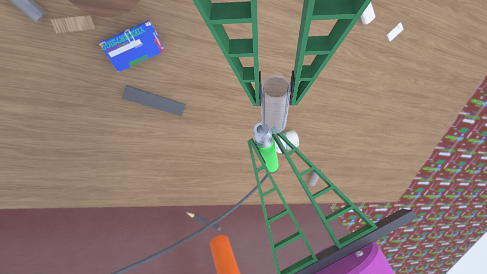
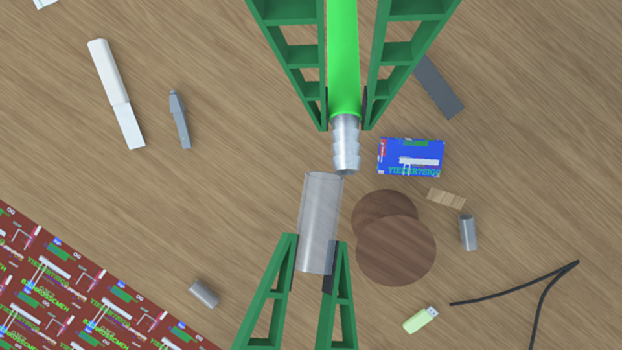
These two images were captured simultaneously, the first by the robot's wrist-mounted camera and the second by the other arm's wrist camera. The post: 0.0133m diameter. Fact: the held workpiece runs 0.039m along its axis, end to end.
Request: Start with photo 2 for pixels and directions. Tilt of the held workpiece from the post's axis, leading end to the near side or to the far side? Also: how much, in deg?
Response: Near side, 6 deg
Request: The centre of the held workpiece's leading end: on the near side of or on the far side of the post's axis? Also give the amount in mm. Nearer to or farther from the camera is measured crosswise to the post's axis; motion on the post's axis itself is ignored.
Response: Near side, 1.1 mm
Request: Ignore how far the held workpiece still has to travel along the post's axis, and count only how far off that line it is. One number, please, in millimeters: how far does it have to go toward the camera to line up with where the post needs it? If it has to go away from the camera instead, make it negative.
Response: -1.1 mm
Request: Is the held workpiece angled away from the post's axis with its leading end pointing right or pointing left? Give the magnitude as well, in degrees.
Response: Right, 9 deg
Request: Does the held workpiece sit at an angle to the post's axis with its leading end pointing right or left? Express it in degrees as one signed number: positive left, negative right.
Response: -9
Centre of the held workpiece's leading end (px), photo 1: [273, 123]
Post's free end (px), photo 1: [261, 129]
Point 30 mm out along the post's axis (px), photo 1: [256, 112]
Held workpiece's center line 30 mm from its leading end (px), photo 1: [275, 96]
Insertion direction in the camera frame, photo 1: [0.16, 0.30, 0.94]
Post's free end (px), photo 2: [346, 172]
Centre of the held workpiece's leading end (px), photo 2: [324, 175]
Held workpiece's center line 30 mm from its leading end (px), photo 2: [314, 248]
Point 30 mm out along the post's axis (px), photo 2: [348, 244]
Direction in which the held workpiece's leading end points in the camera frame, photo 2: [0.15, -0.97, 0.20]
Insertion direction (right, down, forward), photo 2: [0.01, -0.95, 0.31]
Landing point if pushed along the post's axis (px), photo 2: [324, 172]
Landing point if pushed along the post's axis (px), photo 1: [273, 124]
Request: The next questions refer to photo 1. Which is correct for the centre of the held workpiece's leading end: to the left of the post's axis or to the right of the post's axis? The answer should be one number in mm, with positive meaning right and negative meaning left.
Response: 9.0
